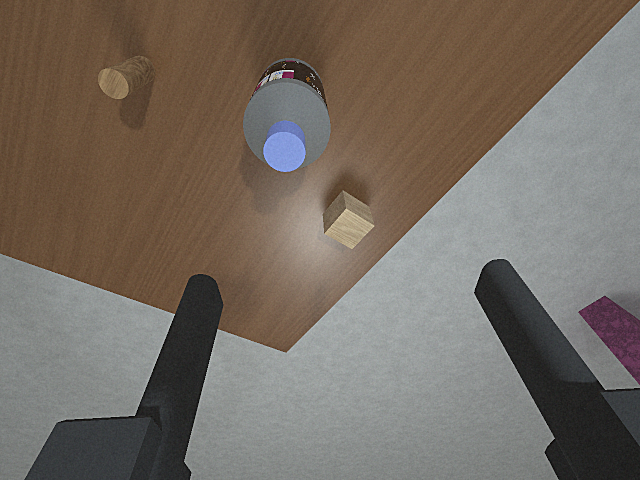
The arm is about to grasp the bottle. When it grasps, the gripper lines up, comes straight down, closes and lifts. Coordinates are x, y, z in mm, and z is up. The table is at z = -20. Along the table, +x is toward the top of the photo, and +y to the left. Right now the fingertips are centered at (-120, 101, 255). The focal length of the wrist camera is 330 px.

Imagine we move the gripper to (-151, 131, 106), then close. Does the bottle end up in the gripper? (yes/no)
no

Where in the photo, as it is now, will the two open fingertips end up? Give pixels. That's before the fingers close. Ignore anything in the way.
(227, 181) and (349, 175)

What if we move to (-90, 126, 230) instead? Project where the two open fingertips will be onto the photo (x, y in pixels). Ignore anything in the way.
(153, 188) and (408, 176)

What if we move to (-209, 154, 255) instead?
(151, 410) and (331, 400)
